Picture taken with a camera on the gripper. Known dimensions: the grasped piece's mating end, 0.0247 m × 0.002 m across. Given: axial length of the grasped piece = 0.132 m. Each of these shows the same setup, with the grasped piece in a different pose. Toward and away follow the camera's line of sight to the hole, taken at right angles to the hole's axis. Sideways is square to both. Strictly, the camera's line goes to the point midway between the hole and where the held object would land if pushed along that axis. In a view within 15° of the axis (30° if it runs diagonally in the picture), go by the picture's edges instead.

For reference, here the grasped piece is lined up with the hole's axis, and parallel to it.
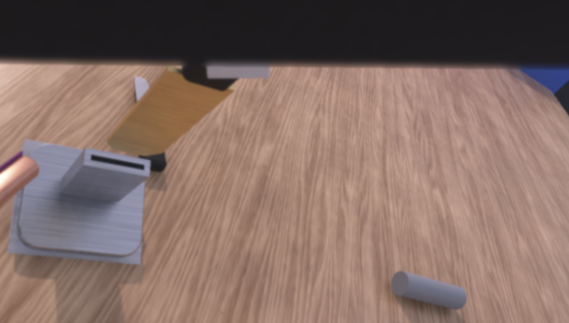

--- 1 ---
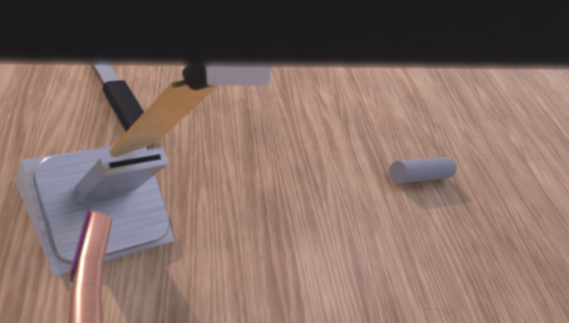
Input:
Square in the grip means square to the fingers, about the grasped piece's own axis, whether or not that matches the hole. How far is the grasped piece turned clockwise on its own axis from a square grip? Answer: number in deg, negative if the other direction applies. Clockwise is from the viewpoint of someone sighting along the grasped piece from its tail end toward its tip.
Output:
-30
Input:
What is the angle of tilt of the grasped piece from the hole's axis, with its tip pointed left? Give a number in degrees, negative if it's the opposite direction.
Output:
0
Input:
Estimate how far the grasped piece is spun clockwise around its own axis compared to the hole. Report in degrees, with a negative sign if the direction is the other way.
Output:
-9
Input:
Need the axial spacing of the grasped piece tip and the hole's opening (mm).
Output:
6 mm

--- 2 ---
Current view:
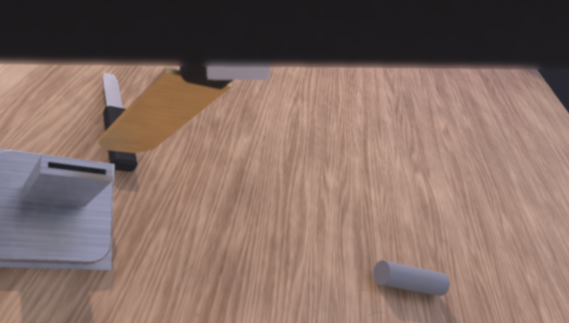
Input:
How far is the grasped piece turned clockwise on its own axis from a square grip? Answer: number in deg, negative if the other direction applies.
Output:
-7
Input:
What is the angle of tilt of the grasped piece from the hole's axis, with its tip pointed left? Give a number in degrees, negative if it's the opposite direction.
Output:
2
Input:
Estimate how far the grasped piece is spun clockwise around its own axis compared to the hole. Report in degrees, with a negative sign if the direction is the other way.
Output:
-3
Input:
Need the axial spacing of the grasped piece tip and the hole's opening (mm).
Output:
16 mm

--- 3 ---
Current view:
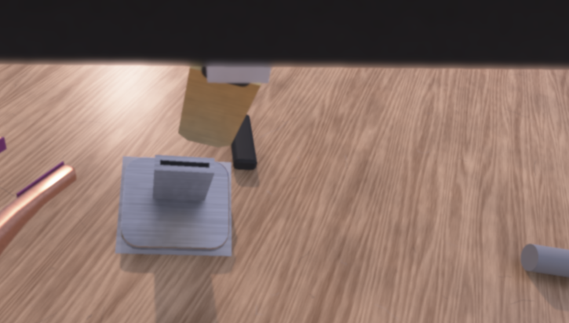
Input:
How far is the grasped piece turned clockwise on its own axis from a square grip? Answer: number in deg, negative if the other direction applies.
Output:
10
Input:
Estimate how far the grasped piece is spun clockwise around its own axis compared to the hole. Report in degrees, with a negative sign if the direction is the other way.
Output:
10
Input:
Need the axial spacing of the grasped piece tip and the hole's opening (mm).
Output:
28 mm

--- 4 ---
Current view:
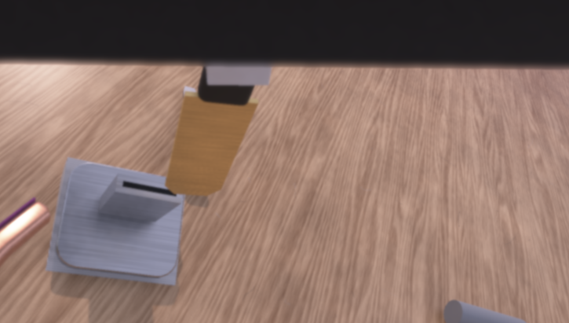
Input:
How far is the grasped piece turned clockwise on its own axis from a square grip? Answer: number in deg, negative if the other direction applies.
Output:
0
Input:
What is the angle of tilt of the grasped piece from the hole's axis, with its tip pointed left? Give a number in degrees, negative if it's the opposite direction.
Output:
-11
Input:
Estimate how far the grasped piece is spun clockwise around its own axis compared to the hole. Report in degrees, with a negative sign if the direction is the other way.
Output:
-3
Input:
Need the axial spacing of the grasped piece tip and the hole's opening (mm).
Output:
13 mm

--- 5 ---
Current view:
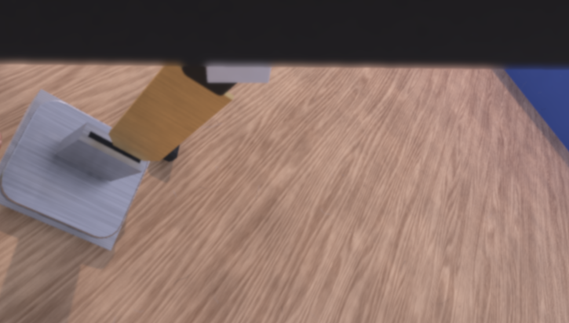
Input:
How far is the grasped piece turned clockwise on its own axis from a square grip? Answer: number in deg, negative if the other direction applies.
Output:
18
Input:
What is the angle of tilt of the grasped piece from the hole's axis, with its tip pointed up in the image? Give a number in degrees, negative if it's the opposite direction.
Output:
-10
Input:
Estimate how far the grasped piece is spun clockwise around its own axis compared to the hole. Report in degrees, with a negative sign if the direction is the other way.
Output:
2
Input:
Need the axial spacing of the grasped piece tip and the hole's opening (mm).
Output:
2 mm

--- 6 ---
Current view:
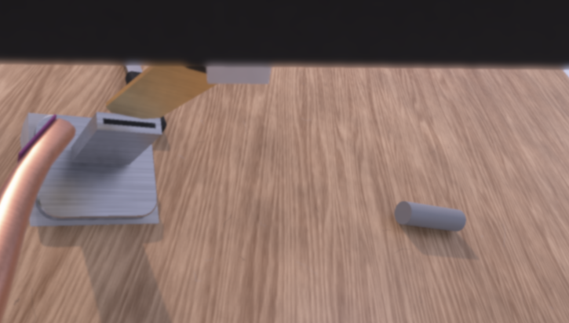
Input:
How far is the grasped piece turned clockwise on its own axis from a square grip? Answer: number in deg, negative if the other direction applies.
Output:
-3
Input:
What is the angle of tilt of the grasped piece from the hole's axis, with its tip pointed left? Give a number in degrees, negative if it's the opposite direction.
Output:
6
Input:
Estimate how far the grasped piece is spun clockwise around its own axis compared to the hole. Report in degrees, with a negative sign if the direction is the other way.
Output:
6
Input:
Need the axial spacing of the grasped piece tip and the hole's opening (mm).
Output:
8 mm

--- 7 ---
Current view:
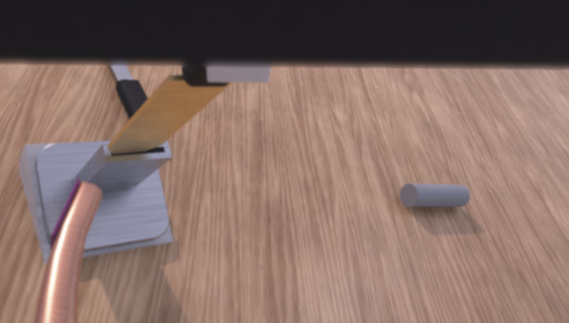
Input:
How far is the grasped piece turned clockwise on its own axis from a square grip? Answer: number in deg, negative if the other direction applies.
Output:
-17
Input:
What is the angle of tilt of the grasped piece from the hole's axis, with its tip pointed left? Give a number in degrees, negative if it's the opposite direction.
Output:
0
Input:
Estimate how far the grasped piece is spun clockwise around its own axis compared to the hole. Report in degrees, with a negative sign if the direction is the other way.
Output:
-2
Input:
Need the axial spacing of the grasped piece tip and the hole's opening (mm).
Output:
0 mm
